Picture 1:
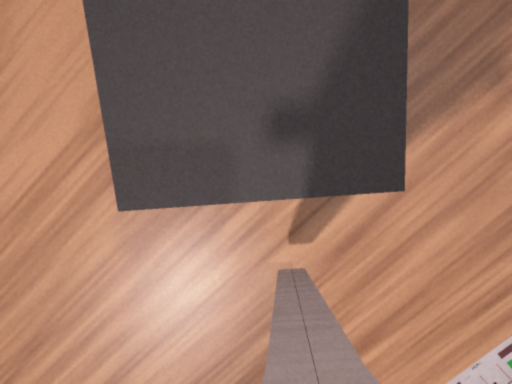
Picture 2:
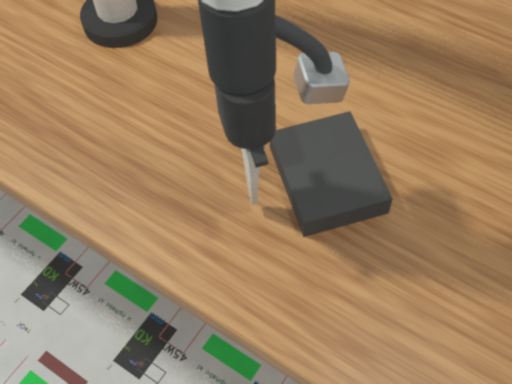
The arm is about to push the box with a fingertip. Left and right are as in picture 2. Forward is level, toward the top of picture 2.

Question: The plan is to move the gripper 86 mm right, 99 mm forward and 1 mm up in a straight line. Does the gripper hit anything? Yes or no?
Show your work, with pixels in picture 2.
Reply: Path of the gripper's tip: [253, 200] to [337, 116]
Height above the table: 17 mm to 17 mm
After 40 mm, a finger hits the box at [280, 161].
Answer: Yes
